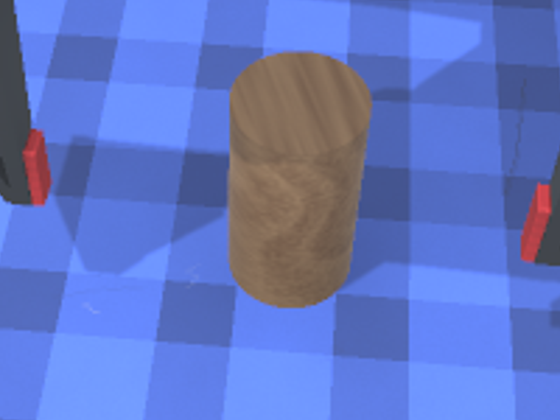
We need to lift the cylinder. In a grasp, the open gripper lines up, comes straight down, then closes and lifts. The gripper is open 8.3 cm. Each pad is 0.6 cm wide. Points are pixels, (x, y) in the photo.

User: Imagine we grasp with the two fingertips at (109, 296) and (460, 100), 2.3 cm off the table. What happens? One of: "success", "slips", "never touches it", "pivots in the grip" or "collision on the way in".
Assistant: success
